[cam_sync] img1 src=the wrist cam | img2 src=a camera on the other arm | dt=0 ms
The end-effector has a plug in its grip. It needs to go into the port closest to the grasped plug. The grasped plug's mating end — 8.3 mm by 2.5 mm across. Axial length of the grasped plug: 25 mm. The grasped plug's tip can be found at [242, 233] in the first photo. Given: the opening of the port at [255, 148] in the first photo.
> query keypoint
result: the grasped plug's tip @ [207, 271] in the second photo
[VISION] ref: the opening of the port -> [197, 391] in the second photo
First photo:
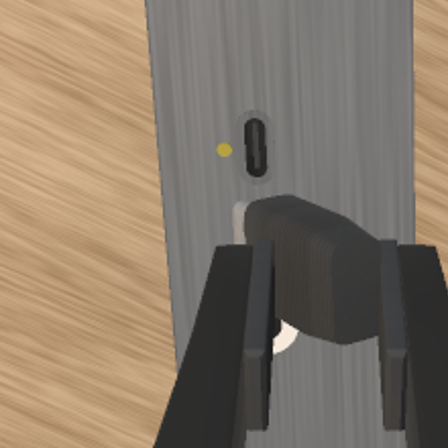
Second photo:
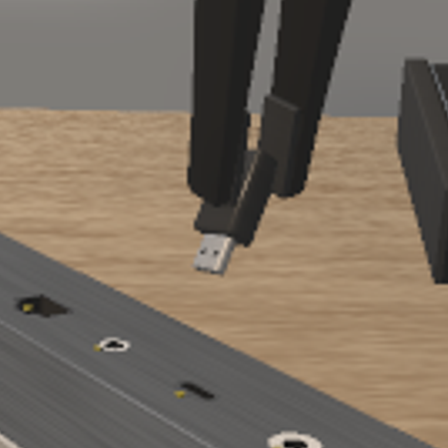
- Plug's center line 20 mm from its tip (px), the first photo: [332, 279]
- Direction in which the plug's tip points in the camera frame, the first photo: [-0.52, -0.14, 0.84]
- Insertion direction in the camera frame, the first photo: [0.00, -0.33, 0.95]
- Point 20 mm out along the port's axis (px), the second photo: [202, 289]
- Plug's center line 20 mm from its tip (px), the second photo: [244, 176]
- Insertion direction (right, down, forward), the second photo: [-0.05, 1.00, 0.04]
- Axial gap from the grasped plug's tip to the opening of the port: 24 mm
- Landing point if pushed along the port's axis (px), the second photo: [201, 393]
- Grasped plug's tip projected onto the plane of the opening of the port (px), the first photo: [255, 157]

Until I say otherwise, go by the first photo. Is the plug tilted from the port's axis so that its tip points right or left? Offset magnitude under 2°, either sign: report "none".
Left

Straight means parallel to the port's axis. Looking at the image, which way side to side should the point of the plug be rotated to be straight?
Right

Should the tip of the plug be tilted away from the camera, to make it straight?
No

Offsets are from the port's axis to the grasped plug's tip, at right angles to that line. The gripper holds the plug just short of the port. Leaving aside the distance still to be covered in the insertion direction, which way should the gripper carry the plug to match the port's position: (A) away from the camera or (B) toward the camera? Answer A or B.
B

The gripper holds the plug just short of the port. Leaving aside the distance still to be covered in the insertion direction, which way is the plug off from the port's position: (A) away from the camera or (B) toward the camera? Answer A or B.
A

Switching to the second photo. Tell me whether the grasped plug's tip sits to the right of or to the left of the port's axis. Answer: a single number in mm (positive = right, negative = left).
1

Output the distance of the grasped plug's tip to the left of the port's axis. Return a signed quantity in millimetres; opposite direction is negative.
-1

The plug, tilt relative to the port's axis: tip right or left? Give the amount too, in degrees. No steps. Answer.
Left, 18.7°
